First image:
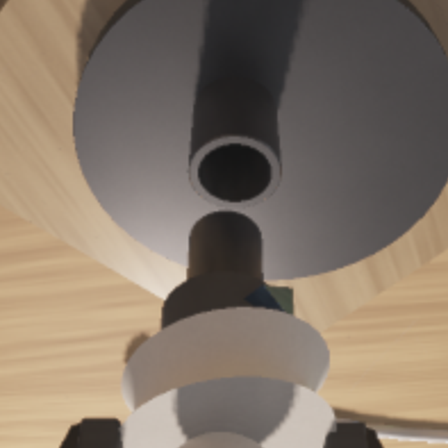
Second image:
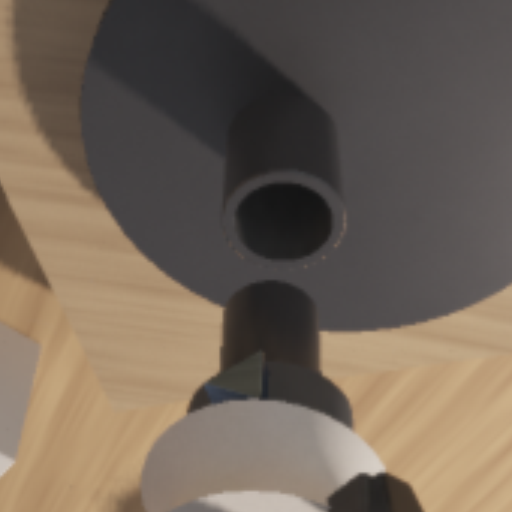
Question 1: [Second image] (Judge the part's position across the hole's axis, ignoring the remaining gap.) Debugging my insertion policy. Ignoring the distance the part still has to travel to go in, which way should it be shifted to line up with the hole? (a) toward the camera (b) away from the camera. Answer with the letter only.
a

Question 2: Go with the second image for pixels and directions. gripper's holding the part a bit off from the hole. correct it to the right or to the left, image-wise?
to the right
